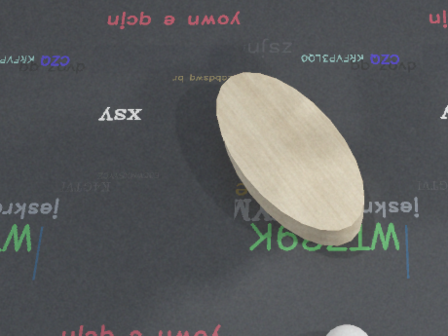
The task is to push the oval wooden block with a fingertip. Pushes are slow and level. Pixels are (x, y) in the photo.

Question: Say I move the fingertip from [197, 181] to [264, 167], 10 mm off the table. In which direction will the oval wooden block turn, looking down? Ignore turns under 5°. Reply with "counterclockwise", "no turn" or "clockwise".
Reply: no turn
